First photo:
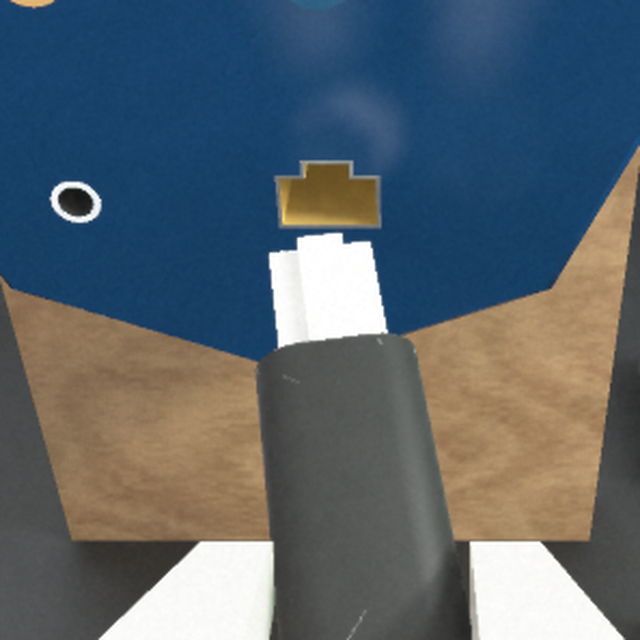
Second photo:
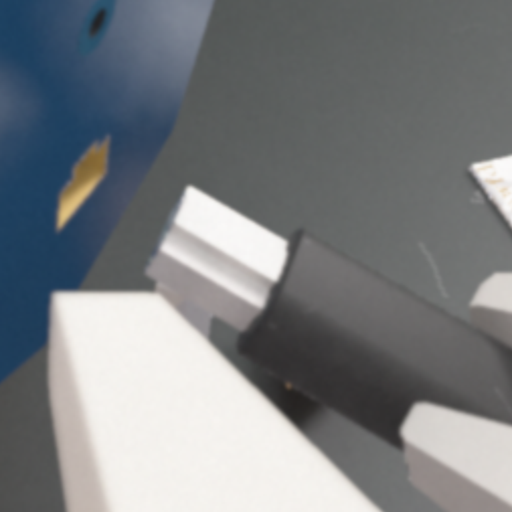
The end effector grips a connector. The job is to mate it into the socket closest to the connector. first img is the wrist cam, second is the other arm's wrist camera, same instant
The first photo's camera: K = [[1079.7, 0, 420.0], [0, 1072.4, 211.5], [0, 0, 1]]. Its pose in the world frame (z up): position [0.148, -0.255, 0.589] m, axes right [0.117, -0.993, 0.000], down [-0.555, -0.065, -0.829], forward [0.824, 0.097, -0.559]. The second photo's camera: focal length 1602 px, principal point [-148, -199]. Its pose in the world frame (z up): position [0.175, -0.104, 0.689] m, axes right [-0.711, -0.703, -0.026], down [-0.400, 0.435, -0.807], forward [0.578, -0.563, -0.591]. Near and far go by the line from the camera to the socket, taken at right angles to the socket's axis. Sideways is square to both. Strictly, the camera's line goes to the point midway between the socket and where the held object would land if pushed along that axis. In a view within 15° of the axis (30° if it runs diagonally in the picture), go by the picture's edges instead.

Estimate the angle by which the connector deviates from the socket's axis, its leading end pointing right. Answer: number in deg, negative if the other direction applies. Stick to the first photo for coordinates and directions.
-12.2
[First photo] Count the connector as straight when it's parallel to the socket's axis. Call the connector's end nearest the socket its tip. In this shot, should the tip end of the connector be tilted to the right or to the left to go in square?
It should be tilted to the right.
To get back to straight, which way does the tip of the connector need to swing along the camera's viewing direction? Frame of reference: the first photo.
Away from the camera
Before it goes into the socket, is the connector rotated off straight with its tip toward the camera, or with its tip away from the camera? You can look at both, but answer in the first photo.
It's rotated with its tip toward the camera.
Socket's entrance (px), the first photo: [328, 202]
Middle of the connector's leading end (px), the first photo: [321, 263]
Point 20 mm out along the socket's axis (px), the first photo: [316, 299]
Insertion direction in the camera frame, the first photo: [0.00, -0.56, 0.83]
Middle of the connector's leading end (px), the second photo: [166, 228]
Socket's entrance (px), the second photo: [83, 183]
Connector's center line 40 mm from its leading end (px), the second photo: [441, 390]
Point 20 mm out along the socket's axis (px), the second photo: [212, 253]
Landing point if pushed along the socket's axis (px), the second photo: [83, 183]
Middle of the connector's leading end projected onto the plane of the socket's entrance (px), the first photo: [328, 202]
